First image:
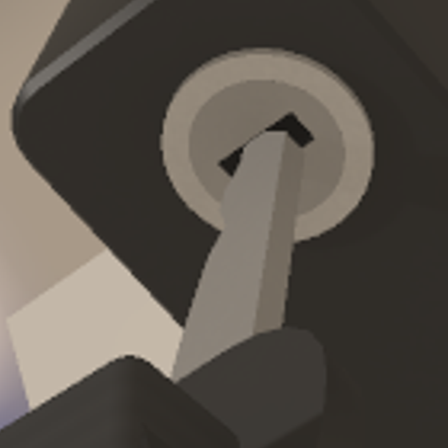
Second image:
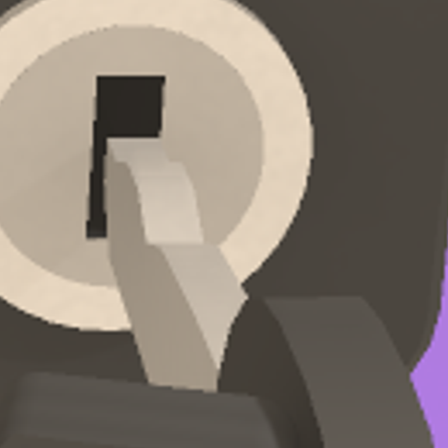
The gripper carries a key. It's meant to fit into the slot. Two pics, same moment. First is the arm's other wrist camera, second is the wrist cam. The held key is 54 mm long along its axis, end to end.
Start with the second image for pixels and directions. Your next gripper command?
It's lined up and straight, so guide it straight in.
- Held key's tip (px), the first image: (263, 149)
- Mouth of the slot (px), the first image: (266, 150)
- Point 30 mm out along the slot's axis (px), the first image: (224, 373)
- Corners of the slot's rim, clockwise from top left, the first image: (217, 162), (291, 110), (315, 138), (241, 189)
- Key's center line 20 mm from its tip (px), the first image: (238, 284)
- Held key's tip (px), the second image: (131, 159)
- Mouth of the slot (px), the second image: (125, 158)
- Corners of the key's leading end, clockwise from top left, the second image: (107, 137), (159, 137), (155, 181), (104, 181)
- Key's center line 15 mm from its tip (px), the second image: (182, 294)
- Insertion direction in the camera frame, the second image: [-0.23, -0.32, 0.92]
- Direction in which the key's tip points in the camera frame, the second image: [-0.23, -0.32, 0.92]
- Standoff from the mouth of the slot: 0 mm
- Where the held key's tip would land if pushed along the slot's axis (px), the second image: (131, 158)
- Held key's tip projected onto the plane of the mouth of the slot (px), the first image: (263, 148)

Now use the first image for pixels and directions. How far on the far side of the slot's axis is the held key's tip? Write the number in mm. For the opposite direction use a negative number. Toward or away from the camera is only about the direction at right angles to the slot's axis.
0

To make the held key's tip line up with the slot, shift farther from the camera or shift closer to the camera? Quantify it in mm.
0 mm
